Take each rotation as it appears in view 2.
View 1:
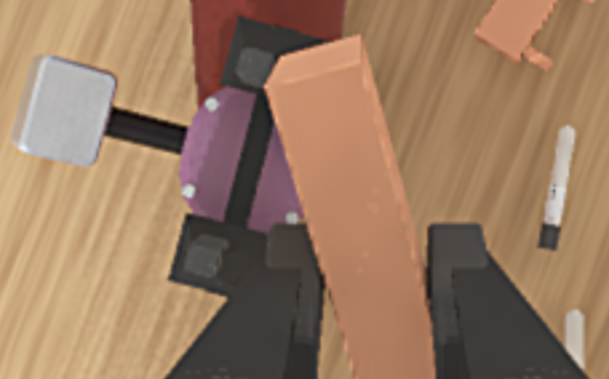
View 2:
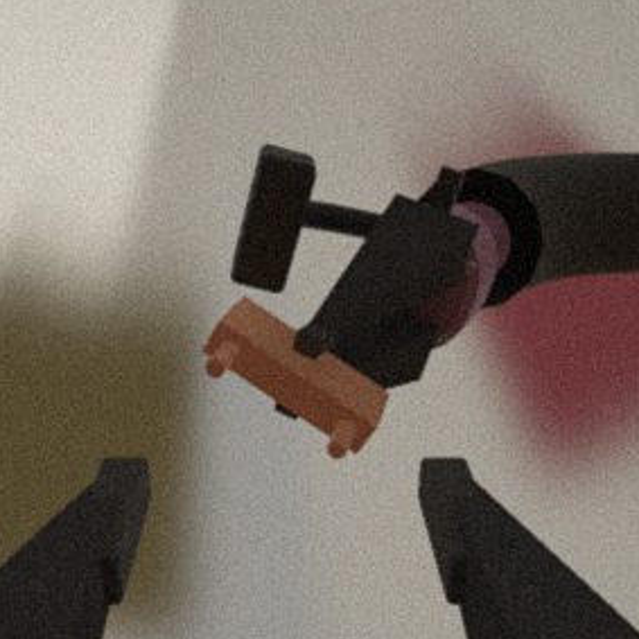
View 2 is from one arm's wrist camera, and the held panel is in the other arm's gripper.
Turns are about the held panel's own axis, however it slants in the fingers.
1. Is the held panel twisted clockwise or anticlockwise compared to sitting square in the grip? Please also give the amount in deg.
Clockwise, 15°

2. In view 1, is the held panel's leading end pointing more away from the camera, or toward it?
Away
